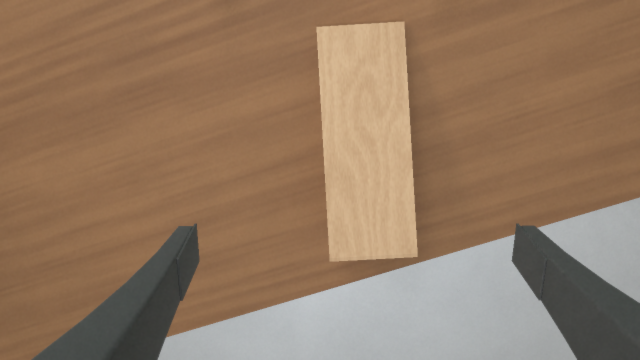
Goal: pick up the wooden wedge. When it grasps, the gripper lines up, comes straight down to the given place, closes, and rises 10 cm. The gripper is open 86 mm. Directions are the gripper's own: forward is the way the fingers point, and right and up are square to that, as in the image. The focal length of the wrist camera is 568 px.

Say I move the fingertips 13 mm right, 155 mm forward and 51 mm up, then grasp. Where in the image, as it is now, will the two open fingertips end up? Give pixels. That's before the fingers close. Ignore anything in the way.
(278, 15) and (450, 15)

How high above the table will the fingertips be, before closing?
7 mm

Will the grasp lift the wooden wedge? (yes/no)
no

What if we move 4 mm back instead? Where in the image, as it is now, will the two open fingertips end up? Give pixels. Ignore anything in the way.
(195, 248) and (518, 248)

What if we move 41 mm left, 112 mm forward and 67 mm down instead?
(170, 266) and (343, 266)
